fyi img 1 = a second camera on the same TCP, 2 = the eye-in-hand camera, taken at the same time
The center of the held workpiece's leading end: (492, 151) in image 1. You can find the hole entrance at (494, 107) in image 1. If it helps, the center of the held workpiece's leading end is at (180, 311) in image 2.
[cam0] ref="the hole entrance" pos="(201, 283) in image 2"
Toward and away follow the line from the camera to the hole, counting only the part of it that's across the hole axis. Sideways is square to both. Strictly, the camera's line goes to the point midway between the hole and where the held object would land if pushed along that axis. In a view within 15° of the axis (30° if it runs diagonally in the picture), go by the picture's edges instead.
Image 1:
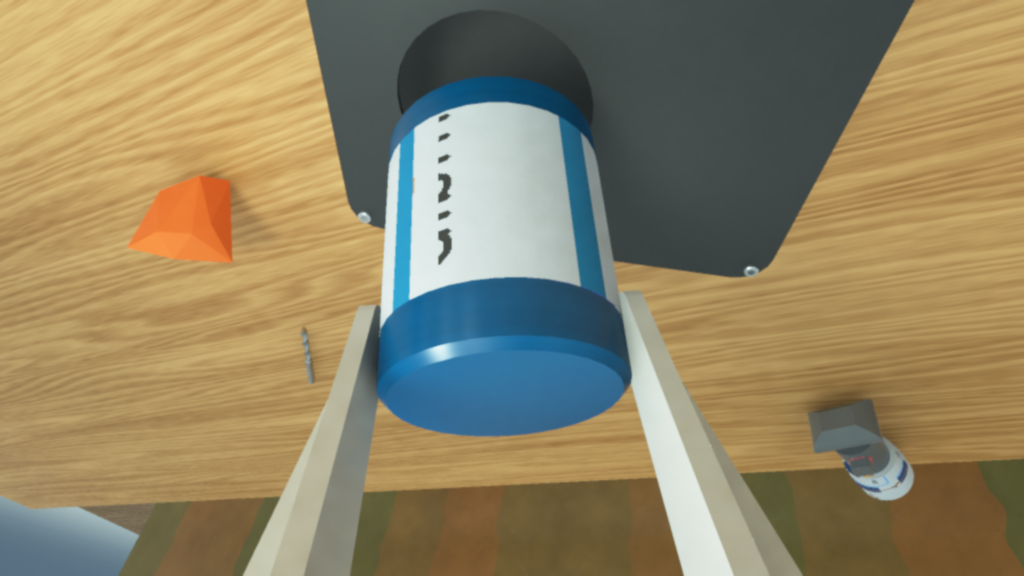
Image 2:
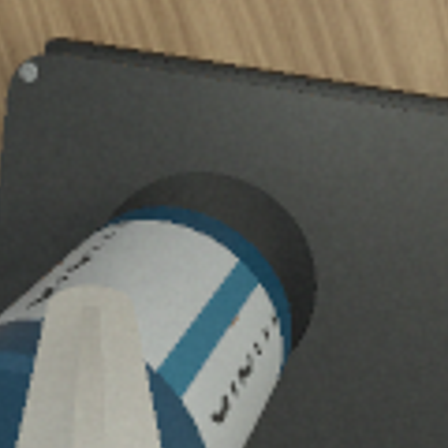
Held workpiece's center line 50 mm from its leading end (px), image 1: (500, 311)
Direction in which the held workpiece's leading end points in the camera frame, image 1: [-0.06, -0.86, 0.51]
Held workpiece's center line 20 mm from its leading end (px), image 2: (148, 352)
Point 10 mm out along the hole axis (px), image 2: (195, 294)
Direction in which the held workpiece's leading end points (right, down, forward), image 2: [0.41, -0.40, 0.82]
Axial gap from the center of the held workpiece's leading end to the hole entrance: 17 mm
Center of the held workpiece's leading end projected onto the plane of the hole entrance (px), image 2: (192, 291)
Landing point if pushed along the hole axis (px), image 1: (502, 114)

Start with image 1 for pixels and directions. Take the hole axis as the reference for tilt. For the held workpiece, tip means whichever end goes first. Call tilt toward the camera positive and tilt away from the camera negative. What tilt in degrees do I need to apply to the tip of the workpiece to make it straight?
-7°

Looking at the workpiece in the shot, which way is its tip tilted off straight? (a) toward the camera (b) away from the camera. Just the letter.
a

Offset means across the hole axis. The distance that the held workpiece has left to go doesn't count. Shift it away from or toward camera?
Toward

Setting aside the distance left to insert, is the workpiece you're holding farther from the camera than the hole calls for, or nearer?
Farther

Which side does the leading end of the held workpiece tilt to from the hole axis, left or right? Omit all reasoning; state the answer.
Left
